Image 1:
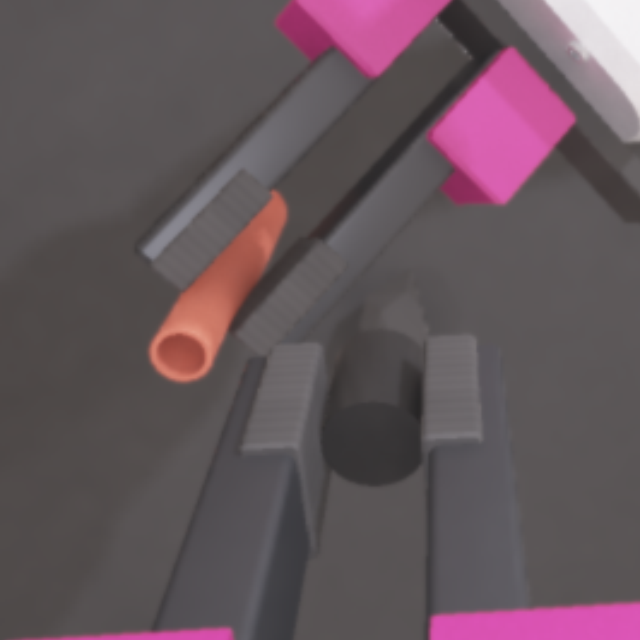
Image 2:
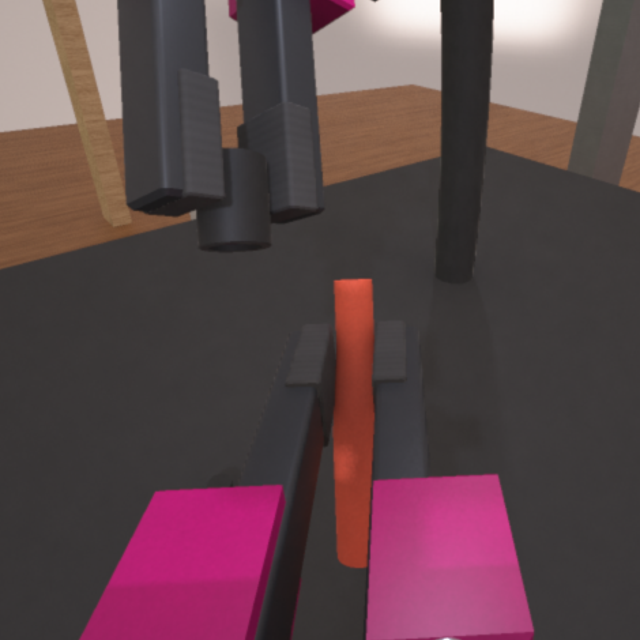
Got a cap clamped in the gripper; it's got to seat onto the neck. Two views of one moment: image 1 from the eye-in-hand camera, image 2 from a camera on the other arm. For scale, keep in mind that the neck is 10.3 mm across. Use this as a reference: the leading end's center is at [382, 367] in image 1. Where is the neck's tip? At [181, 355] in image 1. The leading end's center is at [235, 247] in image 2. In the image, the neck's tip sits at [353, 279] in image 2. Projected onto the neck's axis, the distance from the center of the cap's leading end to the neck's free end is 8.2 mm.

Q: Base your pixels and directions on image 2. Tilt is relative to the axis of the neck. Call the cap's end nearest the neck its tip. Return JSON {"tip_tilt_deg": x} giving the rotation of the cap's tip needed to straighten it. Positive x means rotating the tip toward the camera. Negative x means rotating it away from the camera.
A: {"tip_tilt_deg": -4}

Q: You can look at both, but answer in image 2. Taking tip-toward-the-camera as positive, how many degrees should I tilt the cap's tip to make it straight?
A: -4 degrees

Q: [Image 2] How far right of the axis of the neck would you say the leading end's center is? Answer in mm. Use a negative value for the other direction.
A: -27.7

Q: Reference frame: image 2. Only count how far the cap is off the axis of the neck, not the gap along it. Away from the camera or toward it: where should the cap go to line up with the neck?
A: Away from it

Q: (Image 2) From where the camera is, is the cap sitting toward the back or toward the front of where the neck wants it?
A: front
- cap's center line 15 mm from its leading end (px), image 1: [376, 423]
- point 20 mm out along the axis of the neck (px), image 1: [146, 419]
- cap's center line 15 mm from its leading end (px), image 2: [231, 181]
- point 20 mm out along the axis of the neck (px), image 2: [350, 207]
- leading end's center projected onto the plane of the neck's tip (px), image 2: [237, 284]
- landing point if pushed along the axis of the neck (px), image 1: [384, 344]
